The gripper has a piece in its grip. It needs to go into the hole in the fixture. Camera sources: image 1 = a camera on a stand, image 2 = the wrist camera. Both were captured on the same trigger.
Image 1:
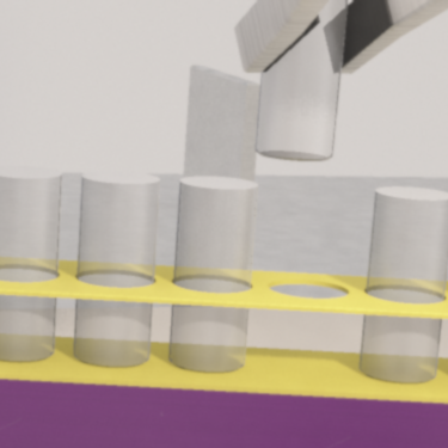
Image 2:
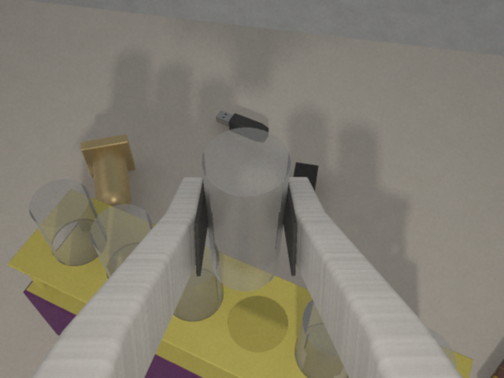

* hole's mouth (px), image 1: (308, 288)
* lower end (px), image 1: (293, 155)
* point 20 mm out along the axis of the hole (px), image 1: (313, 228)
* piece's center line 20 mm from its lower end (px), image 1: (299, 93)
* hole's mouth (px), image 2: (257, 322)
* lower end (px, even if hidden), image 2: (245, 261)
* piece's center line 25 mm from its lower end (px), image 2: (245, 226)
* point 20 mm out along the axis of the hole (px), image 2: (258, 303)
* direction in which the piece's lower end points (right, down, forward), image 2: [-0.02, 0.59, 0.81]
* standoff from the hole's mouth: 42.4 mm
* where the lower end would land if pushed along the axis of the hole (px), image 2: (245, 307)
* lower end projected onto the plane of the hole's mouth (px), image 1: (283, 284)
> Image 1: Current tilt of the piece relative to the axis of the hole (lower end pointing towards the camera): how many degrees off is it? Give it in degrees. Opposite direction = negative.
0
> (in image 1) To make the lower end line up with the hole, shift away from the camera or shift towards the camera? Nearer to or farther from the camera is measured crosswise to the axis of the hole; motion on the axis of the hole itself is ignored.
towards
